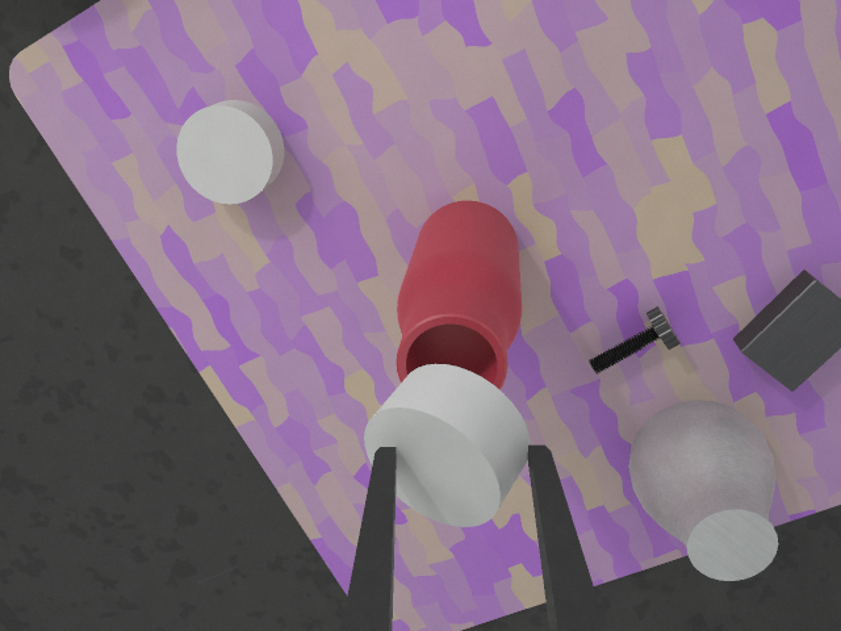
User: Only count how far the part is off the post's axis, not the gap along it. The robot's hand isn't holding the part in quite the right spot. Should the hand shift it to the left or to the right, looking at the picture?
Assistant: It should shift it to the left.
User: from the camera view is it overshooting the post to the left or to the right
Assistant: to the right
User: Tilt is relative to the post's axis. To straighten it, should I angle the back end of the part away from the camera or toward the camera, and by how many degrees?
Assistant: Toward the camera, 17.6 degrees
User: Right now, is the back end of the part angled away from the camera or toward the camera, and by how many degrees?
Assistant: Away from the camera, 17.6 degrees
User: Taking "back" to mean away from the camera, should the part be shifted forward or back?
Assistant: forward
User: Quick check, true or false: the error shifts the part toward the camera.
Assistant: False
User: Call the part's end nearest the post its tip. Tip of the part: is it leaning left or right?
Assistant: Right.
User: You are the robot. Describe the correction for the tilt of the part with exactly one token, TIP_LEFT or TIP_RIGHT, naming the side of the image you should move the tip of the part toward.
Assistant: TIP_LEFT
